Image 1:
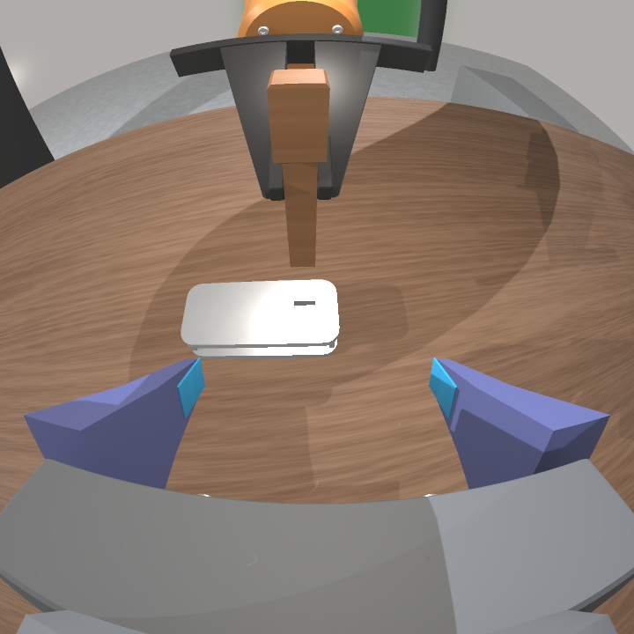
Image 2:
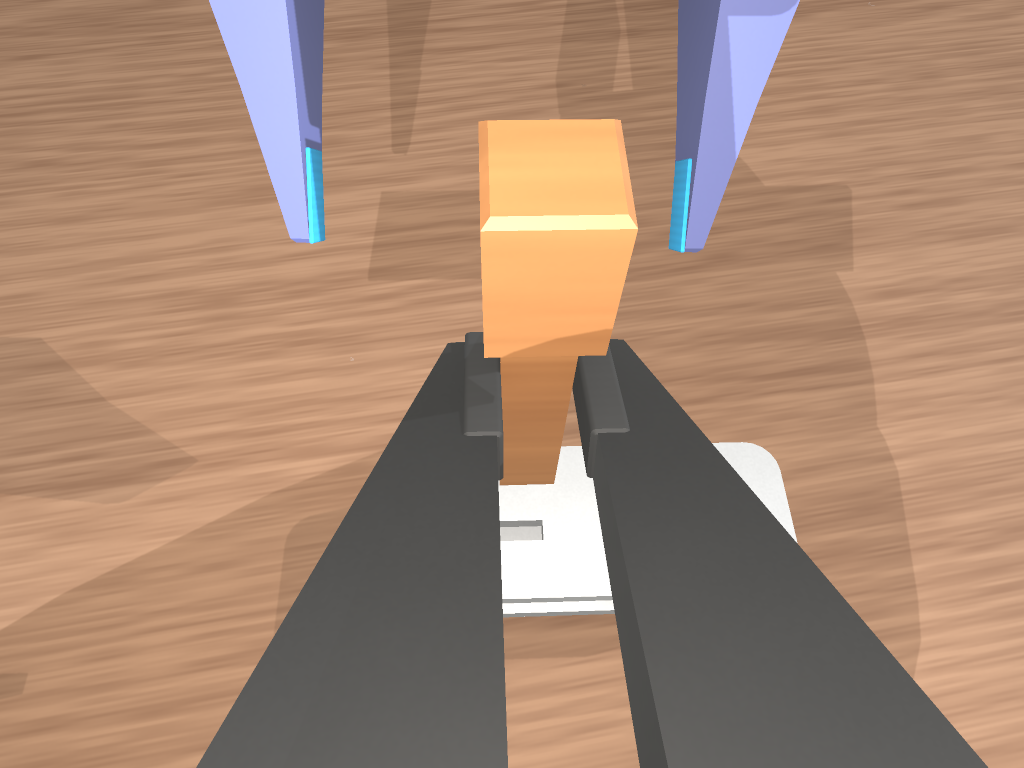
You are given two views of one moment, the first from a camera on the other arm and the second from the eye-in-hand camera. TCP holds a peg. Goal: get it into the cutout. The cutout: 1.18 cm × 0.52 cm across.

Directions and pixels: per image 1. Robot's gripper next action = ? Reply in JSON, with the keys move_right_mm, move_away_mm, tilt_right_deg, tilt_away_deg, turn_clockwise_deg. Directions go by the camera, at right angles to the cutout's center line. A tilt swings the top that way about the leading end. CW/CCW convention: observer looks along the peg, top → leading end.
{"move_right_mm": 0.1, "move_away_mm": -0.1, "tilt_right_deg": 0, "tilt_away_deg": 0, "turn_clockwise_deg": 0}
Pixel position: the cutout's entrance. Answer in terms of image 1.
[304, 304]
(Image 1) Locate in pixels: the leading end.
[302, 262]
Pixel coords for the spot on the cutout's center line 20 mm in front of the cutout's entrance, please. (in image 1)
[303, 284]
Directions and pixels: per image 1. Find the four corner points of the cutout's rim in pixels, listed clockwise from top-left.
[294, 301], [315, 300], [315, 308], [294, 309]
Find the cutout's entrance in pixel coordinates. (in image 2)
[519, 530]
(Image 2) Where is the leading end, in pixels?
[526, 474]
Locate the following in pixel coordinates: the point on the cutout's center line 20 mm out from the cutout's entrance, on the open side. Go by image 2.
[522, 503]
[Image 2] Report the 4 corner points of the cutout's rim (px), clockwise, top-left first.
[496, 521], [542, 520], [543, 539], [496, 541]
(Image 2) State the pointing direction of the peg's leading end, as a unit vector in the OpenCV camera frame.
[-0.02, 0.49, 0.87]
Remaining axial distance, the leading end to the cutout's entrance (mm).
38 mm
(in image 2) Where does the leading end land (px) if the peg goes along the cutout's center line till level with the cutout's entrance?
[520, 530]
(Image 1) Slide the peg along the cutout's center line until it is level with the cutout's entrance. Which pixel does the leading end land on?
[304, 304]
